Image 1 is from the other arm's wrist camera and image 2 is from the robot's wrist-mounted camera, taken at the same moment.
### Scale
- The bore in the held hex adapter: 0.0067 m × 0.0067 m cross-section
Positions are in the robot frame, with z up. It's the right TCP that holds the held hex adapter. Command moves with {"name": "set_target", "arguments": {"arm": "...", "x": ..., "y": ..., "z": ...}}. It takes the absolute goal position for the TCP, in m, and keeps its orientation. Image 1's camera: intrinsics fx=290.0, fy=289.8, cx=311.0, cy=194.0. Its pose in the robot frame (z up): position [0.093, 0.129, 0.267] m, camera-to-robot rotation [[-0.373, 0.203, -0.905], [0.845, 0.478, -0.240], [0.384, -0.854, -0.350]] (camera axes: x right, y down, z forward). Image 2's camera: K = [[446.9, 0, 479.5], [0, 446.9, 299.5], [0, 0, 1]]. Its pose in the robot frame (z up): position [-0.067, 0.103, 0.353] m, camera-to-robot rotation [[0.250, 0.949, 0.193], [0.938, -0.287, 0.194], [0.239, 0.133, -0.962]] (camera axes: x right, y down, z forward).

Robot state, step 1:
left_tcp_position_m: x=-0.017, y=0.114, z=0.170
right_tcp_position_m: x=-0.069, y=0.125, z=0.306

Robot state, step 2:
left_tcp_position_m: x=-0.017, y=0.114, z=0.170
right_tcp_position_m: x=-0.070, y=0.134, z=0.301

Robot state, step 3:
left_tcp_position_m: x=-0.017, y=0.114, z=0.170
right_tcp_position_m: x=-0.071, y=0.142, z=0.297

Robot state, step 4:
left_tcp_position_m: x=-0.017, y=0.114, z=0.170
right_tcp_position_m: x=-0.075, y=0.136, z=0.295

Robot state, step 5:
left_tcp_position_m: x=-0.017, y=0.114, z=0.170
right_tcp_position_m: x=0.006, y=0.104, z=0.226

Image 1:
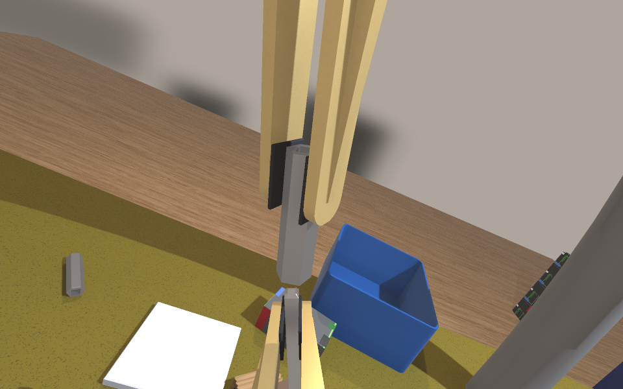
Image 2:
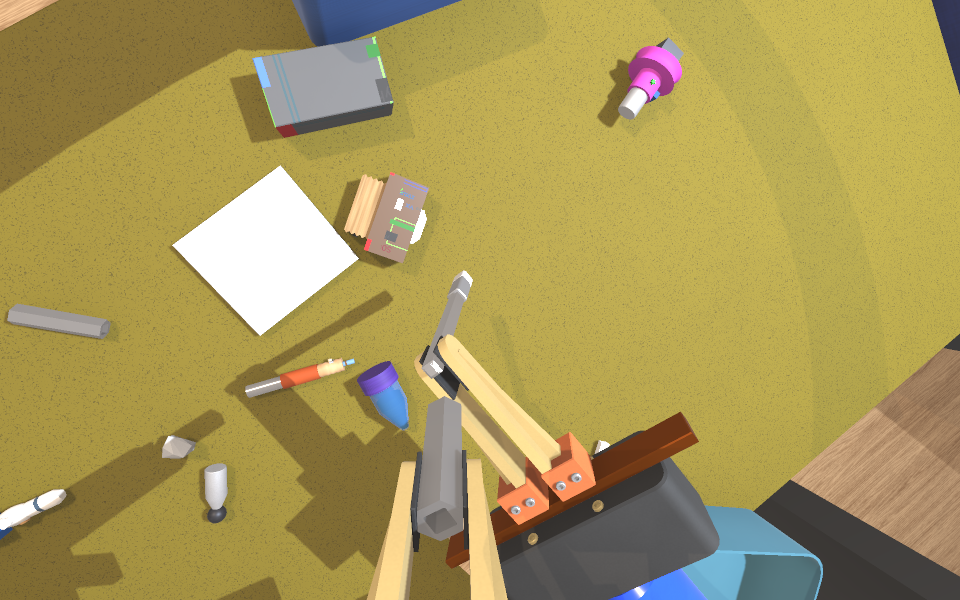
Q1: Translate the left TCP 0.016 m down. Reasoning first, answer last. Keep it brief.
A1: Now at x=-0.017, y=0.114, z=0.170
Move by x=0.000, y=0.000, z=-0.016
x: -0.017 + 0.000 = -0.017
y: 0.114 + 0.000 = 0.114
z: 0.170 - 0.016 = 0.154
So: {"name": "set_target", "arguments": {"arm": "left", "x": -0.017, "y": 0.114, "z": 0.154}}
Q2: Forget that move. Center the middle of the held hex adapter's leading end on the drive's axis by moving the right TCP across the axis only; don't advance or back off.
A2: {"name": "set_target", "arguments": {"arm": "right", "x": -0.003, "y": 0.098, "z": 0.225}}
